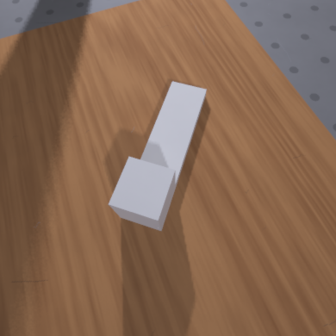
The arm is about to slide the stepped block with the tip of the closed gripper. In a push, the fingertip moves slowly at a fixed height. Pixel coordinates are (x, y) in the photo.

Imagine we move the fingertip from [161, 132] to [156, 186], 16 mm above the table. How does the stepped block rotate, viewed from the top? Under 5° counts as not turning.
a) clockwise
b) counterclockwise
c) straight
c
